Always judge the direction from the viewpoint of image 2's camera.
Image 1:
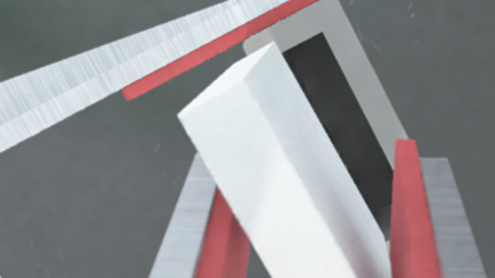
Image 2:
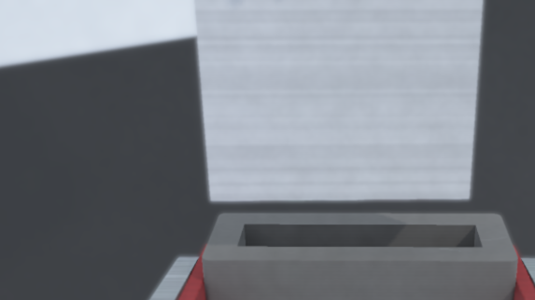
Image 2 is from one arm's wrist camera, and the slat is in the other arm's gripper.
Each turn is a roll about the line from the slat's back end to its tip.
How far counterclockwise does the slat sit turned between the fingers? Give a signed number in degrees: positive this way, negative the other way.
31
